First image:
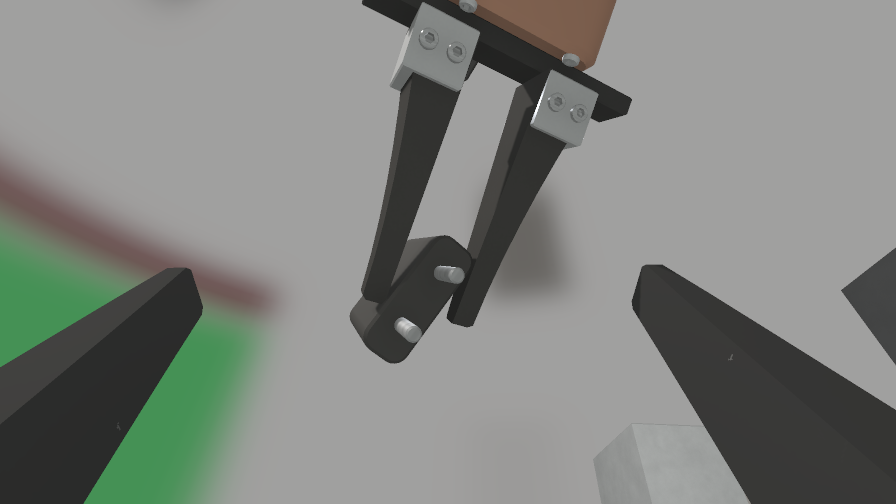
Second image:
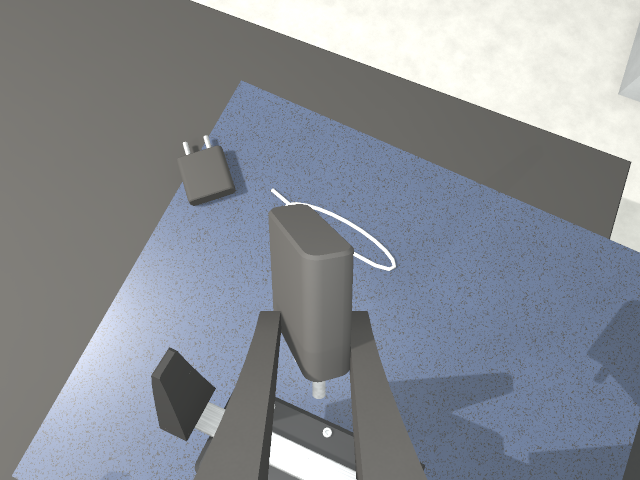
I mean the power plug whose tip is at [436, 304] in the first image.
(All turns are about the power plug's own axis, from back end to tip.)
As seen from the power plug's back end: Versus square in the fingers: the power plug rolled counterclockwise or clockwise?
counterclockwise
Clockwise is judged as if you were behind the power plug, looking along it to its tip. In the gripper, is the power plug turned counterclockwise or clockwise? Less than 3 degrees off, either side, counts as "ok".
counterclockwise
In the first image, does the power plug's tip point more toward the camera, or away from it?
toward
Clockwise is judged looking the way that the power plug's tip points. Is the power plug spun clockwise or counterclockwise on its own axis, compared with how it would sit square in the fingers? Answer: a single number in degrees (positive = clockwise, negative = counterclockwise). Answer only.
-21
